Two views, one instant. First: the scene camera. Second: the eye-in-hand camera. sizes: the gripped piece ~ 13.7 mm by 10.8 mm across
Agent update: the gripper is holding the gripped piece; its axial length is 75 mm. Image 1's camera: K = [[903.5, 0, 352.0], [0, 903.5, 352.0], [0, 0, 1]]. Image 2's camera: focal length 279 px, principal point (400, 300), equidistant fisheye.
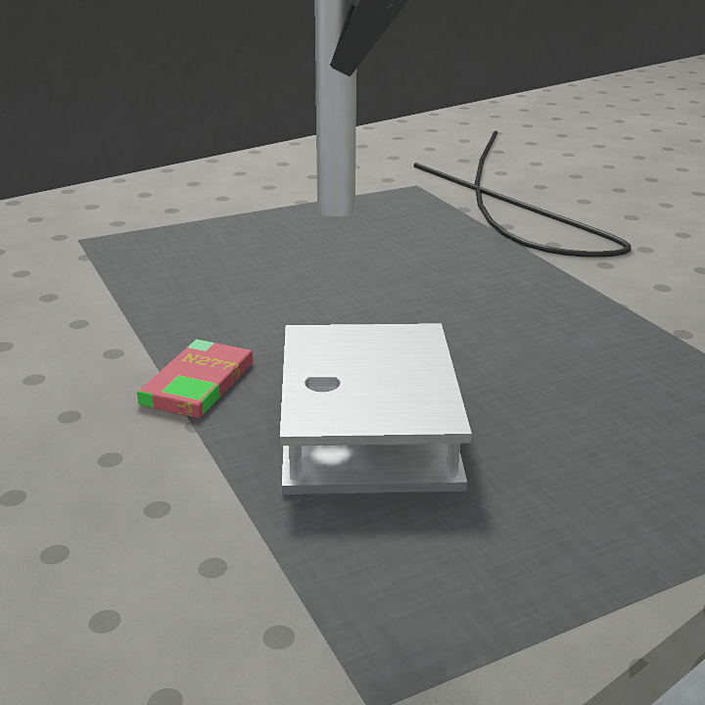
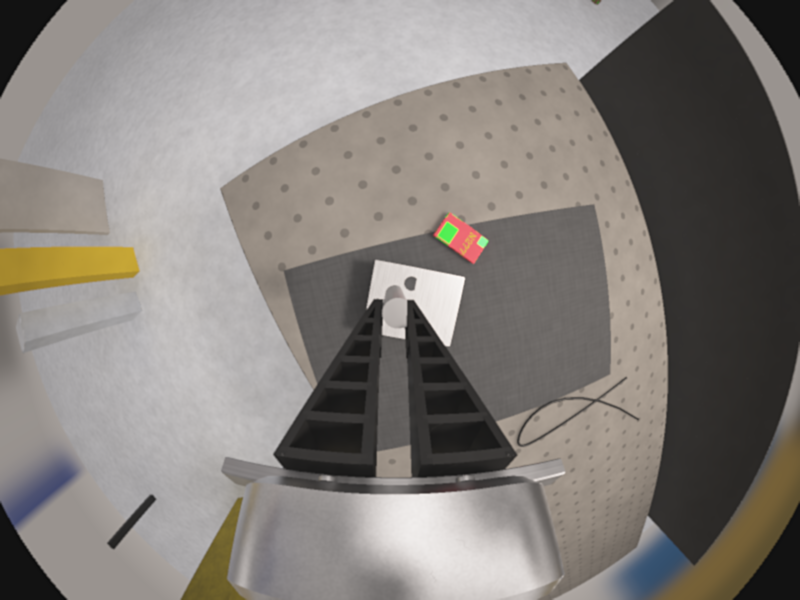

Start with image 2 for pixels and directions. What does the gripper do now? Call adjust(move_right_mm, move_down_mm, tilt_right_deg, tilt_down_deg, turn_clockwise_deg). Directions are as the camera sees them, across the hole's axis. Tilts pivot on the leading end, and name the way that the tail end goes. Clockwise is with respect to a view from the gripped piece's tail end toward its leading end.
adjust(18.3, -2.0, 0, 0, 9)
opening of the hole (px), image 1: (322, 382)
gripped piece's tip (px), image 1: (336, 209)
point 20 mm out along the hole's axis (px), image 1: (322, 341)
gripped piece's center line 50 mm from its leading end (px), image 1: (336, 67)
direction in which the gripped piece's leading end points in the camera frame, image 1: [-0.01, 0.87, 0.49]
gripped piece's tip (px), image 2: (394, 294)
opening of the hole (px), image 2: (411, 283)
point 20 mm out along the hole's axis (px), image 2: (413, 285)
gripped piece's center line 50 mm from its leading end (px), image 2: (396, 305)
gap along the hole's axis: 83 mm
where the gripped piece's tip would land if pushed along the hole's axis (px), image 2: (393, 285)
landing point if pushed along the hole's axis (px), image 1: (336, 404)
